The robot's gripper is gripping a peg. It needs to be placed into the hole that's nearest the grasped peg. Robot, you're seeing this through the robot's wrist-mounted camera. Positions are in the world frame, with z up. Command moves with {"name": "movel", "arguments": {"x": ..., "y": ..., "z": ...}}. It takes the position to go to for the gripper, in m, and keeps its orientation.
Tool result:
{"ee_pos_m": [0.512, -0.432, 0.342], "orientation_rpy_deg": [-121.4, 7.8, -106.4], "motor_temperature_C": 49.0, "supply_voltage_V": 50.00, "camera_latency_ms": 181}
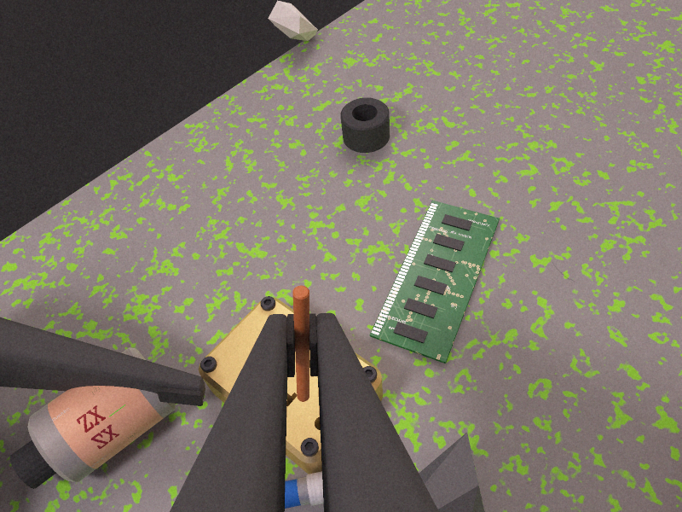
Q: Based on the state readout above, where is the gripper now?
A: [0.512, -0.432, 0.342]
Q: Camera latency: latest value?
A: 181 ms
